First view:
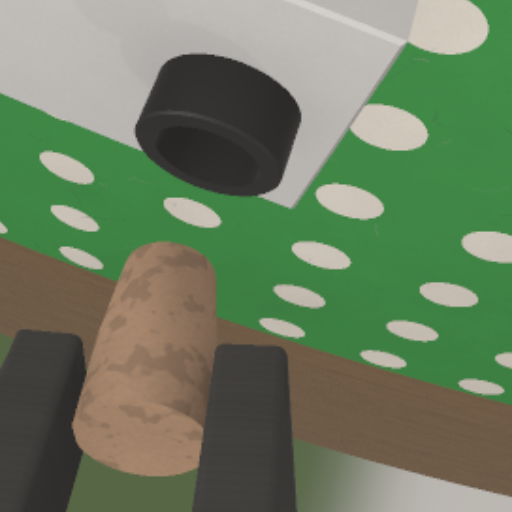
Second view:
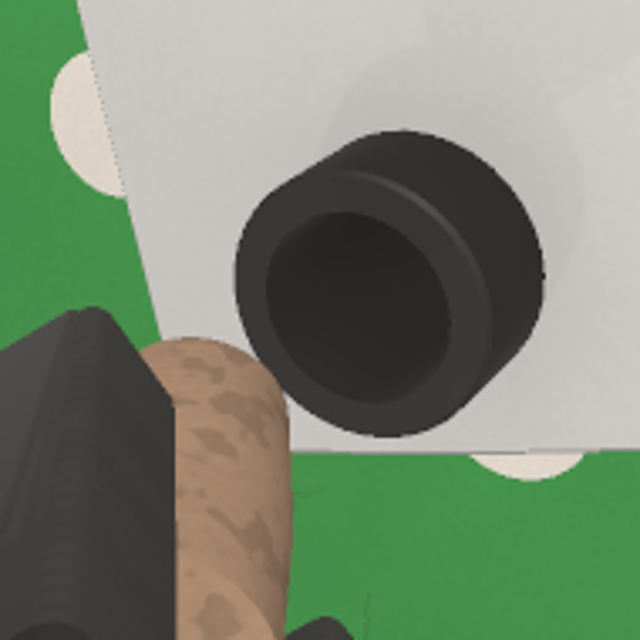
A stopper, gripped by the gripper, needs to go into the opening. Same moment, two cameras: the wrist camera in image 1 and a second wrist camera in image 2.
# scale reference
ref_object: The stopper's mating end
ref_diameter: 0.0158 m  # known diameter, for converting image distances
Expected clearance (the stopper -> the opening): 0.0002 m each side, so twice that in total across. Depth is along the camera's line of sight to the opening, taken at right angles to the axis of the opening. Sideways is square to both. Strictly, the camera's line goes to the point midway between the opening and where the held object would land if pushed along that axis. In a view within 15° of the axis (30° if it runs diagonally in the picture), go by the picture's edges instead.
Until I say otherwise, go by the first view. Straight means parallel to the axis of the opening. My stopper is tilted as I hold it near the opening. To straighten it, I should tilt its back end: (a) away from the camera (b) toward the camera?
a
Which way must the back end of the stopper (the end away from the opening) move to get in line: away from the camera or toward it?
Away from the camera
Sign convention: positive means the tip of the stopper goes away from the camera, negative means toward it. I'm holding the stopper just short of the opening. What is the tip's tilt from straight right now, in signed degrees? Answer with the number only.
25
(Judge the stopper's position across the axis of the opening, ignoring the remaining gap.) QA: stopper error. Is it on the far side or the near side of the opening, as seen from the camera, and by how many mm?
Far side, 3 mm
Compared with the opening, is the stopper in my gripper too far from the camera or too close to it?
It's too far from the camera.
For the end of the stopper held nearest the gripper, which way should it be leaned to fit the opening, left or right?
left
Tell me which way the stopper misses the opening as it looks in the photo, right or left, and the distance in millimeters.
Right, 1 millimeter
